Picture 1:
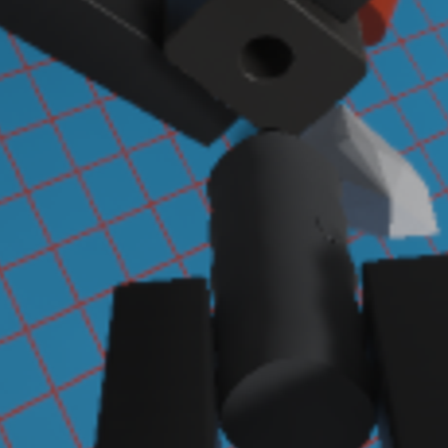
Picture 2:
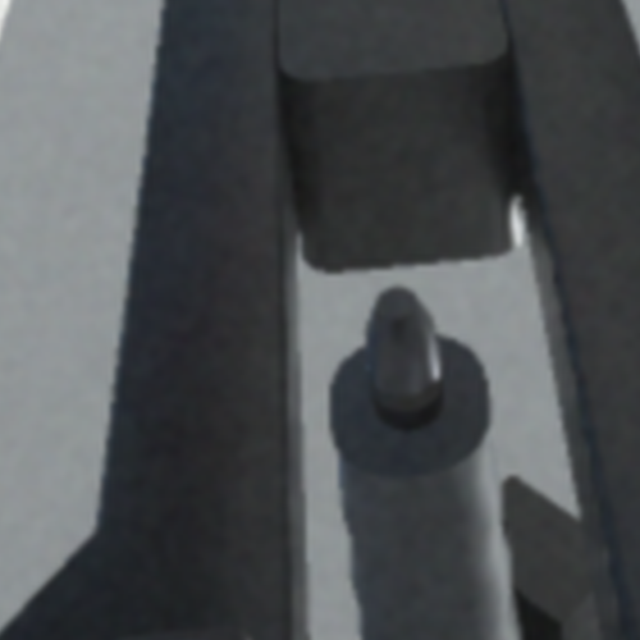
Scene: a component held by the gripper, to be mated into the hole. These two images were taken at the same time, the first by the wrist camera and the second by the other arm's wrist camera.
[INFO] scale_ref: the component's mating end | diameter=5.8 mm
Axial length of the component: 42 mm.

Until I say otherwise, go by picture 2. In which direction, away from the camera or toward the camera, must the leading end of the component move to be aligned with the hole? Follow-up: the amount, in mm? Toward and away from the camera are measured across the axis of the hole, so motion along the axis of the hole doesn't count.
1.2 mm toward
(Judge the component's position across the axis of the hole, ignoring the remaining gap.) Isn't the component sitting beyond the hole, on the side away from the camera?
Yes
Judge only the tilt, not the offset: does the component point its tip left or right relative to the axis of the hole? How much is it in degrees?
2 deg left
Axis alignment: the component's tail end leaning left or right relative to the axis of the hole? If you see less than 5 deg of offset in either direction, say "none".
none
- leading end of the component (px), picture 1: (269,139)
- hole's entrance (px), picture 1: (265,59)
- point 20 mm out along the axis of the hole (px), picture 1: (274,160)
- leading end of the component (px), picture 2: (396,301)
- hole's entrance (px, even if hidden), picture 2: (404,165)
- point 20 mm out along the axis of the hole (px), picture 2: (424,383)
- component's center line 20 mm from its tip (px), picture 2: (423,512)
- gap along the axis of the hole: 13.3 mm
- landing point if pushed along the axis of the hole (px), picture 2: (382,157)
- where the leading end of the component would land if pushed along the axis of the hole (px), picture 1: (264,73)
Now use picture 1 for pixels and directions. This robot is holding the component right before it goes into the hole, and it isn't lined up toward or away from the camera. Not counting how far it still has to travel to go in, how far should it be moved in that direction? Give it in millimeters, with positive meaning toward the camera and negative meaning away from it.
+2.0 mm
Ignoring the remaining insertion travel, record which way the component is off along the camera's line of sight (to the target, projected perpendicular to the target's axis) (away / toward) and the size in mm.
Away, 2.0 mm
